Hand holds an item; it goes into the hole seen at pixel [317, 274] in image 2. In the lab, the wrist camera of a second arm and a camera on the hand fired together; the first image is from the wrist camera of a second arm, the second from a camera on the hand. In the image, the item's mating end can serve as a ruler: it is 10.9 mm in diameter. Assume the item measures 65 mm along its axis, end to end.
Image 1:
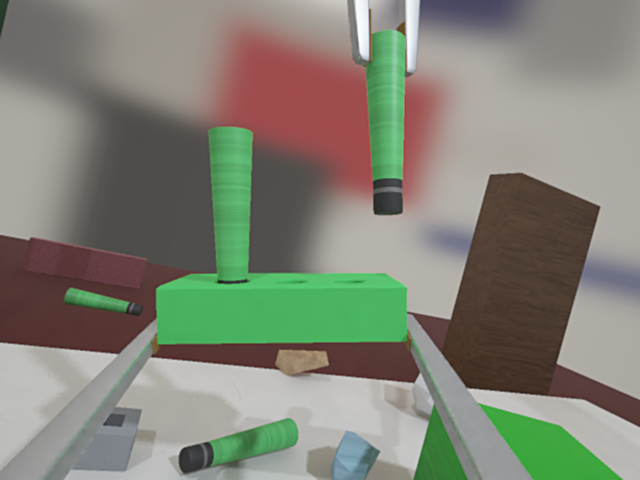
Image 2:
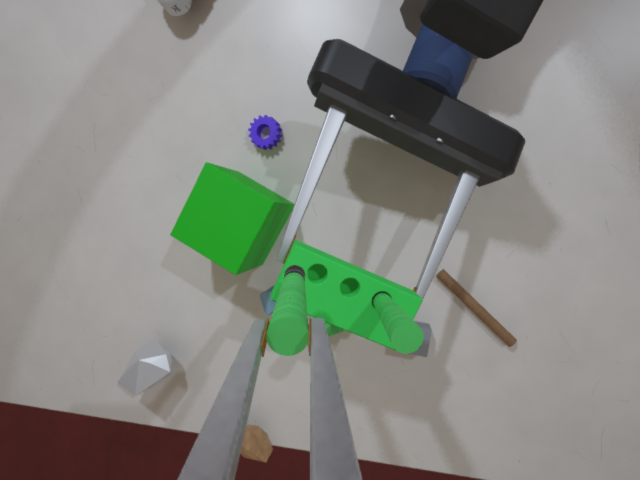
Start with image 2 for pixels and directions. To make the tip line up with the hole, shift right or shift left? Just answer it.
right
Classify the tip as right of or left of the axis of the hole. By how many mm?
left, 13 mm
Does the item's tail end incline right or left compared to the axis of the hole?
left
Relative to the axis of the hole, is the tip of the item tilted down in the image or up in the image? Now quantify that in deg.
up, 6 deg
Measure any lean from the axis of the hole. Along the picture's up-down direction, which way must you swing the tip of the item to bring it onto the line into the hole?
Downward
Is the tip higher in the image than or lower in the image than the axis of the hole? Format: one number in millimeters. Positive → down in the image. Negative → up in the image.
-6
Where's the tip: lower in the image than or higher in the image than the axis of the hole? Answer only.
higher
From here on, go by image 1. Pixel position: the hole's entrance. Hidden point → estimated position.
(348, 280)
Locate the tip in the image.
(388, 213)
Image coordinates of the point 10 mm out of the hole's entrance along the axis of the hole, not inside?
(348, 254)
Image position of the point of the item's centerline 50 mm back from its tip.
(385, 81)
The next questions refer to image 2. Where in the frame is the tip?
(294, 274)
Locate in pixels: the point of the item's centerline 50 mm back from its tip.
(289, 317)
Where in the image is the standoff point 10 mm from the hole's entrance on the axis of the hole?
(318, 278)
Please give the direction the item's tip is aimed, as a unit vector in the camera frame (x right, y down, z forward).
[-0.03, -0.27, 0.96]
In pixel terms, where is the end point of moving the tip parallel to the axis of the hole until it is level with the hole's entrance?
(295, 264)
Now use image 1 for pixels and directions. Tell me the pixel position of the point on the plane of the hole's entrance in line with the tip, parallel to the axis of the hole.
(387, 280)
